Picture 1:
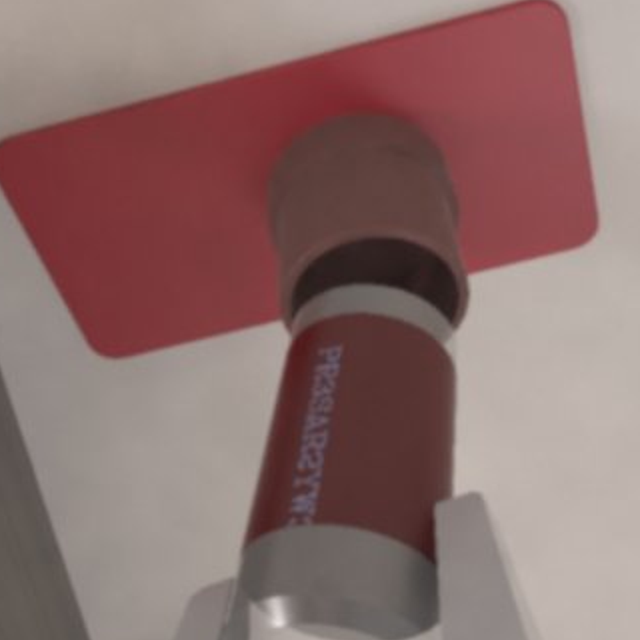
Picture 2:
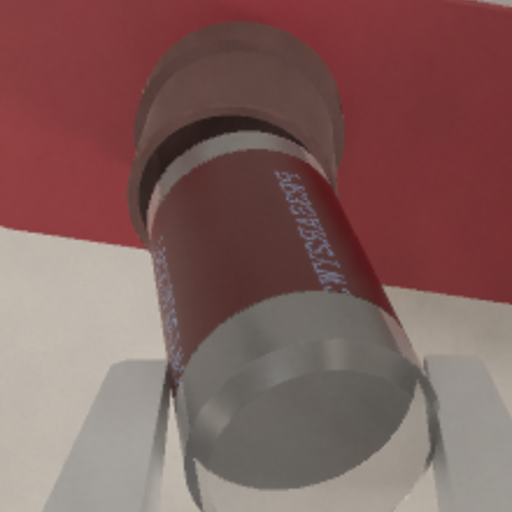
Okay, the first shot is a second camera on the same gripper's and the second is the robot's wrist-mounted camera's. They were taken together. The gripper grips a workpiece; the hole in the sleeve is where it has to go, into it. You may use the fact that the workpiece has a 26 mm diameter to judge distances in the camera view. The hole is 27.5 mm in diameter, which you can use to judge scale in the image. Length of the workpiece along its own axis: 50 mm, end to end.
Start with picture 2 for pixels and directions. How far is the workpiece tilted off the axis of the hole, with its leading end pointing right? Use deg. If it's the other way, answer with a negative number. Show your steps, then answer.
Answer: Leading end at [239, 209]
50 mm back along its center line: [319, 460]
If it were straight, that would be at [216, 459]
The difference has a component of 103.6 px right
At about 10.36 px/mm, that's 103.6 / 10.36 = 10.0 mm
Its back end leans asin(10.0 / 50) = 12° that way, so its leading end points left
So: -12

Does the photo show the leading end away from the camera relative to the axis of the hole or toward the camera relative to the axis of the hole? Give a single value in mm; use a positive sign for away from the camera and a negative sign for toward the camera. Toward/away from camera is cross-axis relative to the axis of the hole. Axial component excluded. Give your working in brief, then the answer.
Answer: Picture 2: leading end at [239, 209], hole at [232, 201]
Picture 1: leading end at [375, 335], hole at [375, 304]
Let g be the gap along the axis, d the offset away from picture 2's camera, and s the offset to the right in picture 2
s ≈ 1.1 mm
In picture 2 it looks 1.0 mm out along the axis: 0.47 g + 0.88 d - 0.01 s = 1.0
In picture 1 it looks 4.8 mm out along the axis: 0.68 g - 0.72 d + 0.15 s = 4.8
Solving: g = 5.1 mm, d = -1.6 mm
So: -1.6

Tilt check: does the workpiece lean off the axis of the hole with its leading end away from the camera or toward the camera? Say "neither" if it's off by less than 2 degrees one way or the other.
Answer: neither
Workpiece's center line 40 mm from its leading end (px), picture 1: [342, 585]
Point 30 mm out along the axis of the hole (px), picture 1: [396, 459]
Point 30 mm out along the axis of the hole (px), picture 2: [220, 320]
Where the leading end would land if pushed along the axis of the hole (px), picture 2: [241, 192]
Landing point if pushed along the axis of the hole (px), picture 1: [372, 313]

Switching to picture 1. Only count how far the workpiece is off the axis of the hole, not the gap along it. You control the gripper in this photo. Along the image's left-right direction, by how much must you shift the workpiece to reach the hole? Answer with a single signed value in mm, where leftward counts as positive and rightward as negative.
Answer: -0.7 mm

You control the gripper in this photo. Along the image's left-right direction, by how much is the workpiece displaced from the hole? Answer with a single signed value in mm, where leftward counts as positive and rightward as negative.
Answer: +0.7 mm
